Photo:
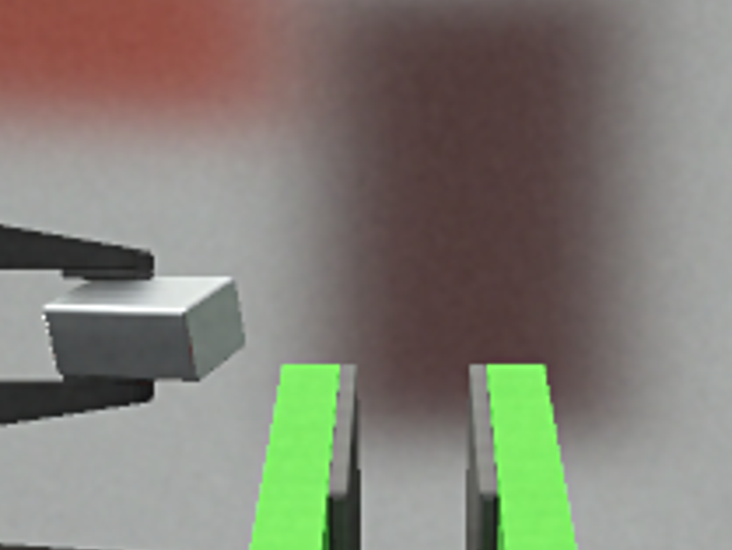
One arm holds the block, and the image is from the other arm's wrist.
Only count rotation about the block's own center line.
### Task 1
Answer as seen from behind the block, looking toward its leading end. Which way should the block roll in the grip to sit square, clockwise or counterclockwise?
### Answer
Counterclockwise
